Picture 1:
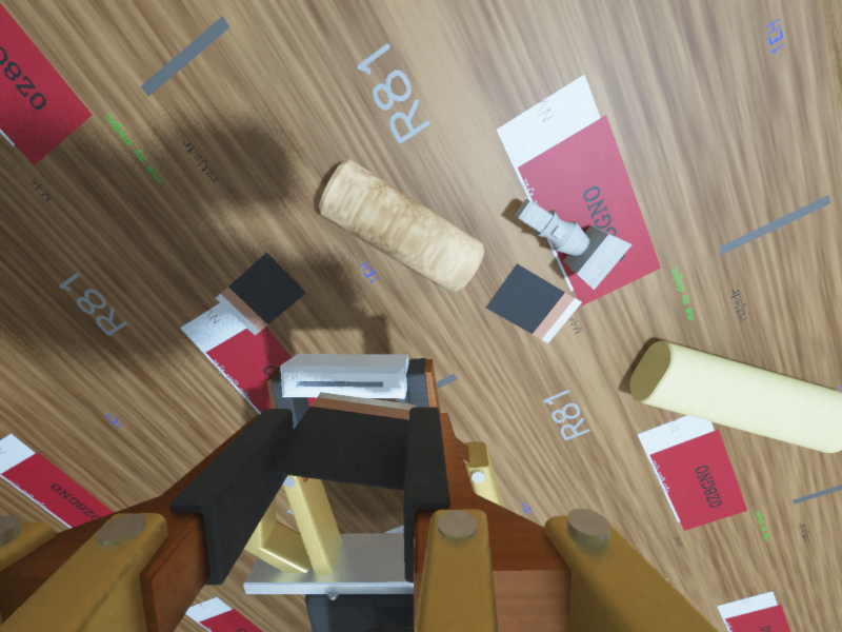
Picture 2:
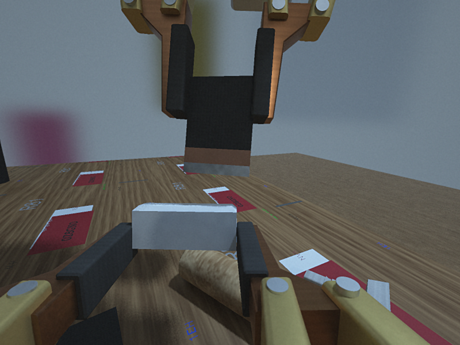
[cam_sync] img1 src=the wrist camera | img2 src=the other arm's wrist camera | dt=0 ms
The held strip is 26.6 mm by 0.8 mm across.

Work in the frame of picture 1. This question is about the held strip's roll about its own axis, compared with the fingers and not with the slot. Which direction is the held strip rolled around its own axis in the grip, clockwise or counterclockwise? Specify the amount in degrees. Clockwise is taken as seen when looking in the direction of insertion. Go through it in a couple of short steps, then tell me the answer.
Across its leading end, its midline runs from x=321, y=393 to x=414, y=406
Square in the fingers, that would run from x=321, y=400 to x=415, y=399
So it's rolled about 9° clockwise
Answer: Clockwise, 9°
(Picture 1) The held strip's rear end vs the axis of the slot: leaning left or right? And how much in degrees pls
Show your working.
Leading end at x=368, y=399
30 mm back along its center line: x=348, y=456
If it were straight, that would be at x=338, y=456
The difference has a component of 9.6 px right
At about 4.95 px/mm, that's 9.6 / 4.95 = 1.9 mm
Its rear end leans asin(1.9 / 30) = 4° that way, so its leading end points left
Answer: Right, 4°
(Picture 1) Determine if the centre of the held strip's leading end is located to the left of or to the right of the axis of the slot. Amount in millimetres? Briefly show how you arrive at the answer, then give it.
Leading end at x=368, y=399, slot at x=338, y=384
Gap along the axis ≈ 12.1 mm
Pushed straight in, it lands at x=376, y=384
Its miss has a component of 37.6 px right
Scale that way ≈ 3.2 px/mm
Offset = 37.6 / 3.2 = 11.8 mm
Answer: Right, 11.8 mm
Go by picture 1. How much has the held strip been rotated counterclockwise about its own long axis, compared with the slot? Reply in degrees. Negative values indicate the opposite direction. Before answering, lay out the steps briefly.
Across its leading end, its midline runs from x=321, y=393 to x=414, y=406
Matched to the slot, that would run from x=321, y=400 to x=415, y=399
So it's rolled about 9° clockwise
Answer: -9
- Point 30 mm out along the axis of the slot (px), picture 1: x=303, y=428
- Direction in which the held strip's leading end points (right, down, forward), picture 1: [0.00, -0.16, 0.99]
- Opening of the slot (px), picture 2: x=185, y=204
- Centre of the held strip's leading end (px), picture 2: x=215, y=174
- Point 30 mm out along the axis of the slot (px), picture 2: x=185, y=128
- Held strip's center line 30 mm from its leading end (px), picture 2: x=220, y=97
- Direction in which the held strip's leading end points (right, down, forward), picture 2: [-0.07, 1.00, 0.01]
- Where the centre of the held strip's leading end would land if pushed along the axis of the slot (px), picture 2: x=215, y=205
